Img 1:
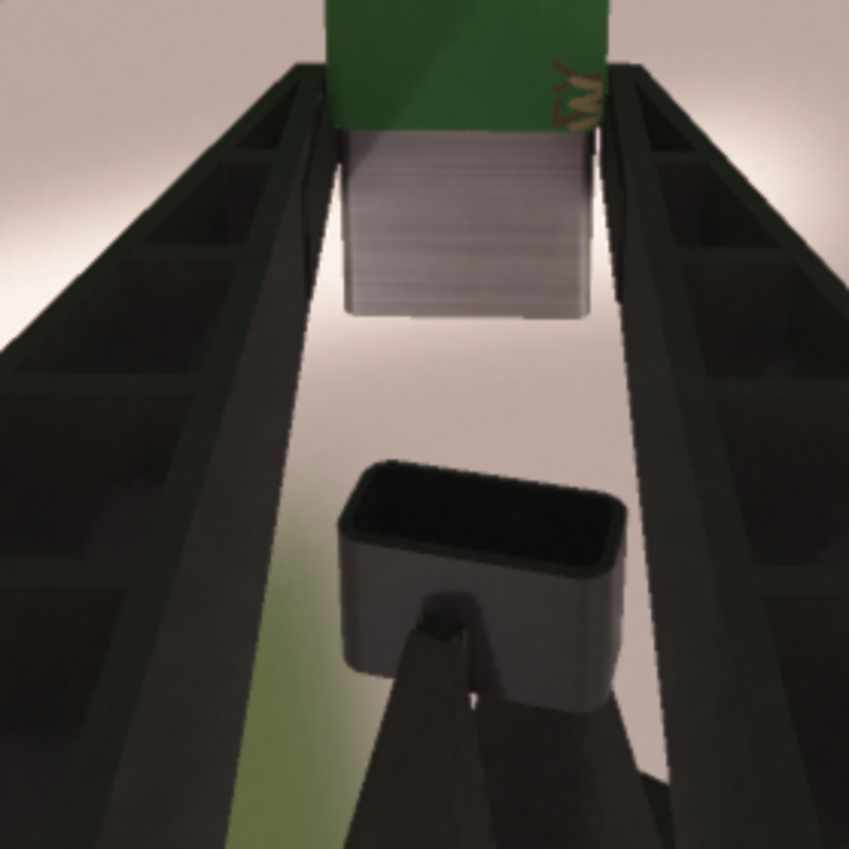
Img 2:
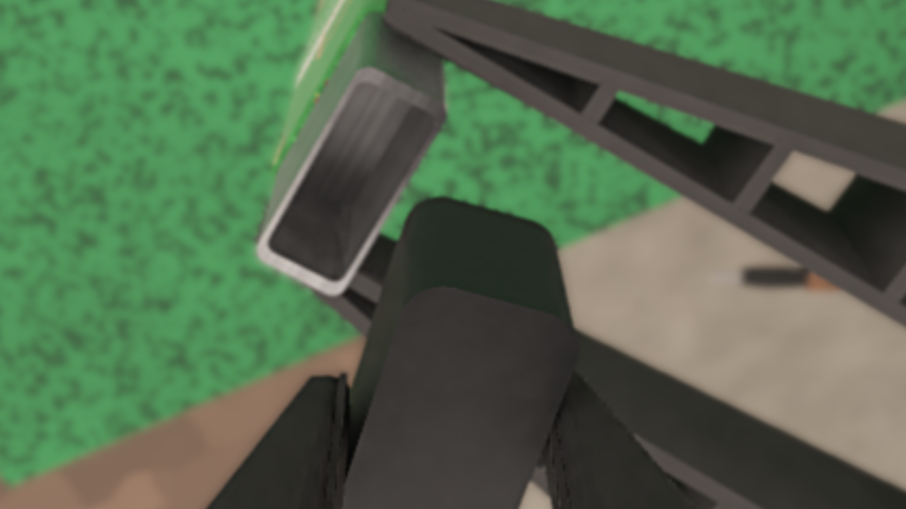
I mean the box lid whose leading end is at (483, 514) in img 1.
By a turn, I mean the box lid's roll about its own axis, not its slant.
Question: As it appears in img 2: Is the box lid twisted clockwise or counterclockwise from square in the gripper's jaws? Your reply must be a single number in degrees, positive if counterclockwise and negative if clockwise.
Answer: -18

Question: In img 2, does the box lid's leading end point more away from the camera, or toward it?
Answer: away

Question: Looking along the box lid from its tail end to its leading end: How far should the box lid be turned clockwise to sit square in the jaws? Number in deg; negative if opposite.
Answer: -18

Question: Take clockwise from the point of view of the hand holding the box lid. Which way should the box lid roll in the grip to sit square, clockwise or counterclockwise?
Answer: counterclockwise
